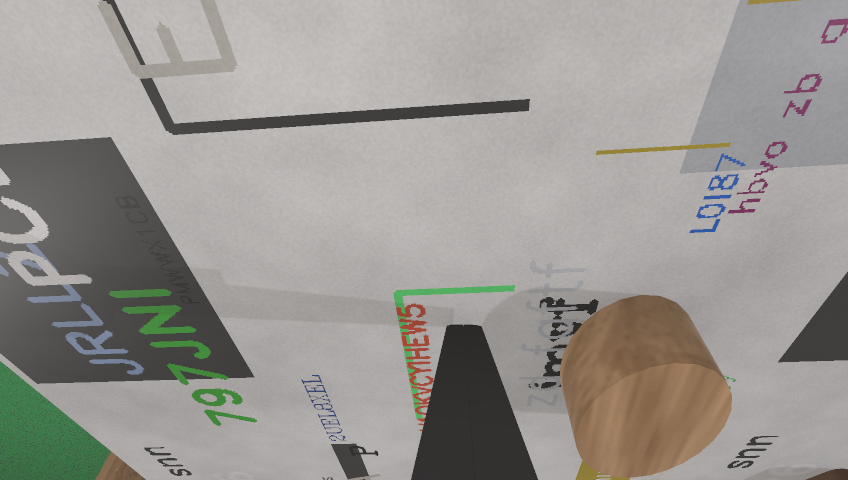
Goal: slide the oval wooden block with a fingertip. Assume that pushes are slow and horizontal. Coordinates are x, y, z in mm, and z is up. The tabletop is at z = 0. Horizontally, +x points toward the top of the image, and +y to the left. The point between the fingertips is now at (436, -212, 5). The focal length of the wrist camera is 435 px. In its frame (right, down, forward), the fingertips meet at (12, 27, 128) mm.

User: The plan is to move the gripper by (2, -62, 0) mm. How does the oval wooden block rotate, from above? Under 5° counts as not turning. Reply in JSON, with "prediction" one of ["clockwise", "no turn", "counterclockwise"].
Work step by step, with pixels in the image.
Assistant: The push goes from (463, 332) to (679, 330).
In the image, it goes mostly right.
The center of mass is at (635, 395). Projected to the push's height, it's at (628, 377).
The push's line passes above the center of mass.
Pushing right, above the center of mass, turns it clockwise.
Answer: {"prediction": "clockwise"}

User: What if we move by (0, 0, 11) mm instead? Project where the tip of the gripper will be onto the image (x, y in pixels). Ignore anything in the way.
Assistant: (465, 364)

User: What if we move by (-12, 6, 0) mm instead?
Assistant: (441, 356)

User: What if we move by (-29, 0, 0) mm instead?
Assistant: (458, 385)

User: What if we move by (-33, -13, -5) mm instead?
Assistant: (495, 380)
